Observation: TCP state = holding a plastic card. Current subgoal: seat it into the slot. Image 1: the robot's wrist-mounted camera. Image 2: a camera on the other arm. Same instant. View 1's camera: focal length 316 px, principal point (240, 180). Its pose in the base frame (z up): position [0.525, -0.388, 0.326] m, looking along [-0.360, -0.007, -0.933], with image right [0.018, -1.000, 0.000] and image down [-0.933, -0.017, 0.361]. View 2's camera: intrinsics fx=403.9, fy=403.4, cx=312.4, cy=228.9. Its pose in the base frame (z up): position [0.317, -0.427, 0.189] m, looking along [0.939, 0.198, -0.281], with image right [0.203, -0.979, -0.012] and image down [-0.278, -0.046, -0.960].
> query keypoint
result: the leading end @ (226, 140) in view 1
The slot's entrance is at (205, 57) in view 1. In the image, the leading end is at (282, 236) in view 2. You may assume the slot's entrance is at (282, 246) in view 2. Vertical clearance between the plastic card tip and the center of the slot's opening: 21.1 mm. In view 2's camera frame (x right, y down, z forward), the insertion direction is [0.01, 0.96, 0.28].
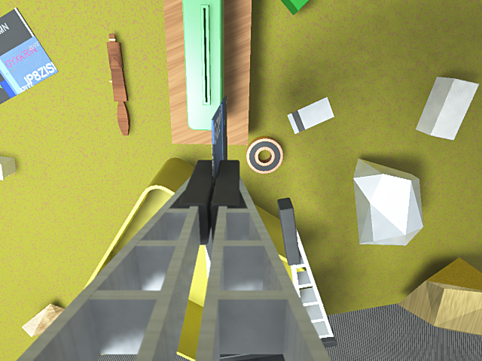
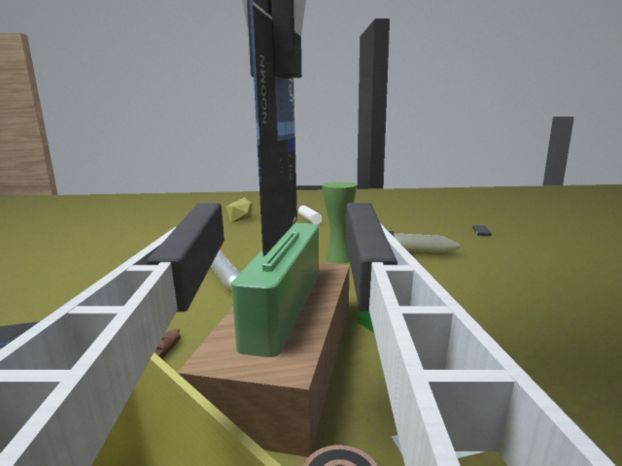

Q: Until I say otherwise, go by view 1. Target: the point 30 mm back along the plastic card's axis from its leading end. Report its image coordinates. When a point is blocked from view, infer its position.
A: (223, 154)

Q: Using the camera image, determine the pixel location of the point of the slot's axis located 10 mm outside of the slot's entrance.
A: (203, 57)

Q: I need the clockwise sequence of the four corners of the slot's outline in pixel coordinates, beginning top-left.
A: (203, 10), (205, 10), (207, 100), (205, 100)

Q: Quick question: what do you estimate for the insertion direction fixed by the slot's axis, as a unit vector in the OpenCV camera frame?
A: [0.00, -0.36, 0.93]

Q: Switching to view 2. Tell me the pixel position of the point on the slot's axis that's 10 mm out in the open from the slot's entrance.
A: (282, 229)

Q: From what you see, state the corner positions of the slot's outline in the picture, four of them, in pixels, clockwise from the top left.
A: (293, 232), (295, 233), (269, 262), (267, 262)

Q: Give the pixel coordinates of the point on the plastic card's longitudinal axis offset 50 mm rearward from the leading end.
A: (278, 116)

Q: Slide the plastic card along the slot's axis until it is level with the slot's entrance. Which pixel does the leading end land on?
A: (284, 281)

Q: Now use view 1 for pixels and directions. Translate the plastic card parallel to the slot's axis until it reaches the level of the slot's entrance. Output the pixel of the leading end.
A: (227, 133)

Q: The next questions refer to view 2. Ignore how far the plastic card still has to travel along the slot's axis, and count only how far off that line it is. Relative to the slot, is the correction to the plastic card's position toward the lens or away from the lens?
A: Away from the lens

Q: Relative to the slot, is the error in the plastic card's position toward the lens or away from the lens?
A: Toward the lens

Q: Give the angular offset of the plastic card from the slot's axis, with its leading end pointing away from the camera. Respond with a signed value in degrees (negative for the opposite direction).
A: -0.9

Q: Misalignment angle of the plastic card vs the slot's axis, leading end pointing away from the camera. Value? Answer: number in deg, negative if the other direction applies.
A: -0.9

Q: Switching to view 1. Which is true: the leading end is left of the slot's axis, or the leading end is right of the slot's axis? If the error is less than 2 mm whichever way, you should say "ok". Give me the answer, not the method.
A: Right
